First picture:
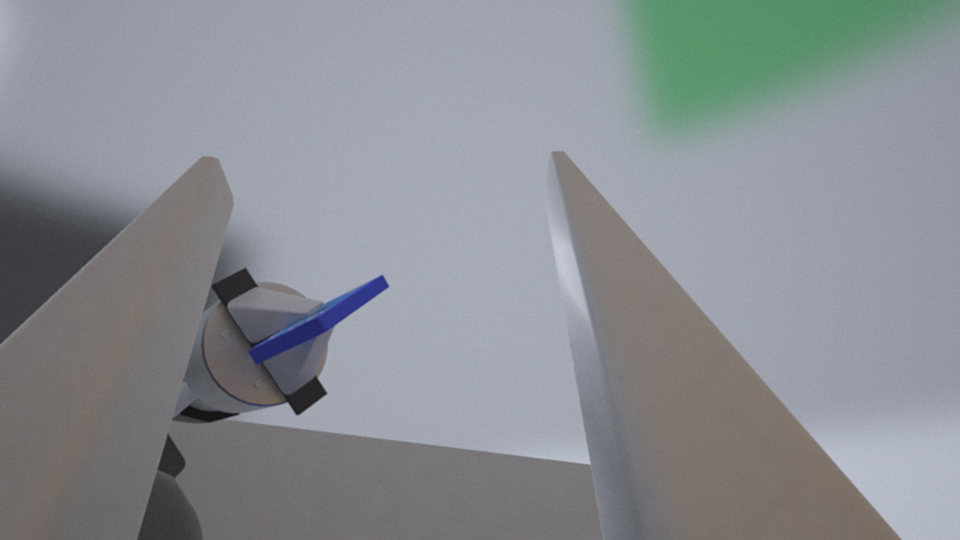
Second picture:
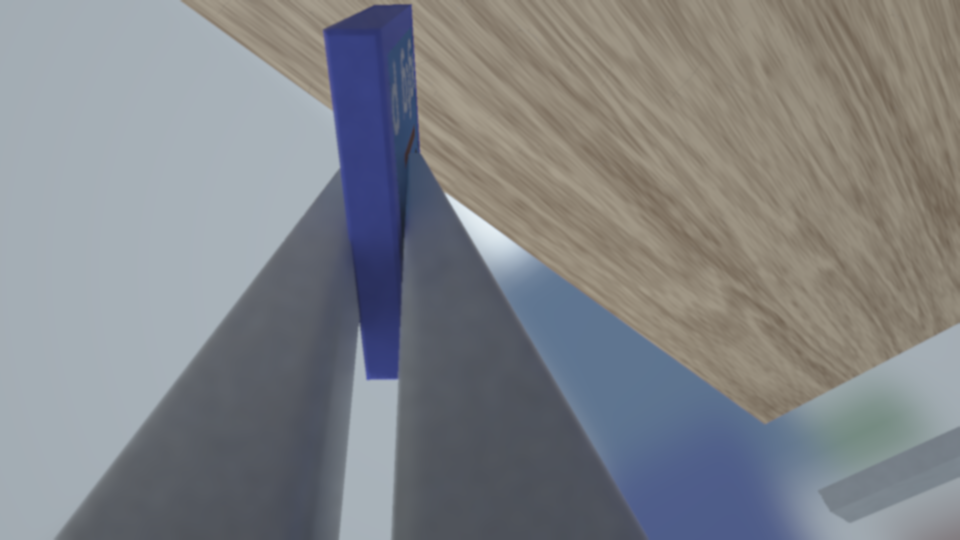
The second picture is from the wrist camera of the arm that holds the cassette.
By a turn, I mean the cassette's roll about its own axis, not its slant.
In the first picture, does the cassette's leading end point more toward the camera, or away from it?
Toward

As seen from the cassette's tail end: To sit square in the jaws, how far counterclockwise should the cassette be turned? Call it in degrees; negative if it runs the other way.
-1

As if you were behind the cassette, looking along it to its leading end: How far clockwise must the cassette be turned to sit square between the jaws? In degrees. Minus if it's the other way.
1
